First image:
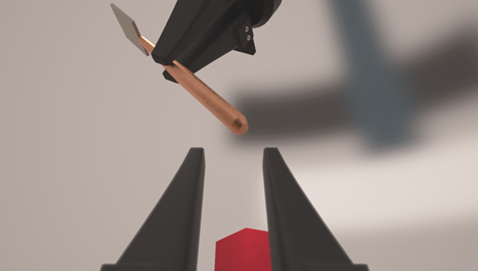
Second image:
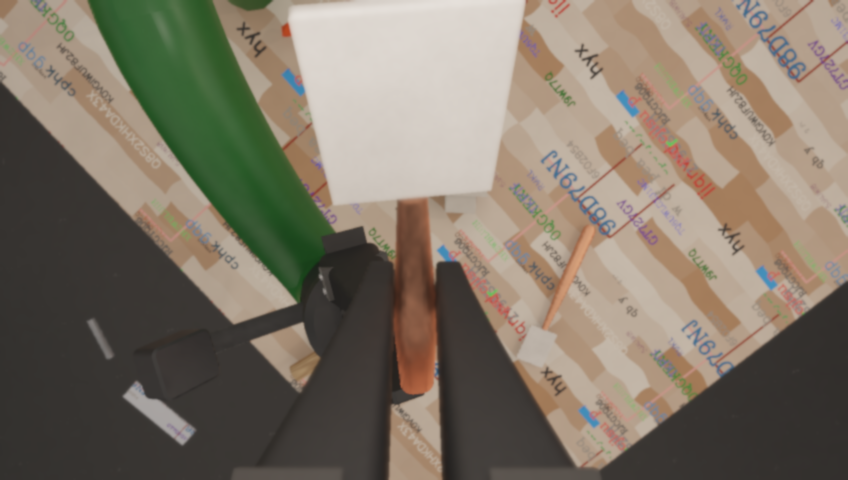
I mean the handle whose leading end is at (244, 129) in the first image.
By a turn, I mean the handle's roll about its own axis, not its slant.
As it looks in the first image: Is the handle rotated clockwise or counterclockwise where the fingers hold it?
clockwise
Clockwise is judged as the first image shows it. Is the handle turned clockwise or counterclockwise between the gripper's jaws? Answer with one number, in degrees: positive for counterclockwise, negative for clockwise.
-6.0
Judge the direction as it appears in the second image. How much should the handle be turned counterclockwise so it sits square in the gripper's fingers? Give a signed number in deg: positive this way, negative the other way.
-6.0
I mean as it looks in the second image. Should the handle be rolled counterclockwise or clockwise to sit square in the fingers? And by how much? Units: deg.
clockwise, 6.0°
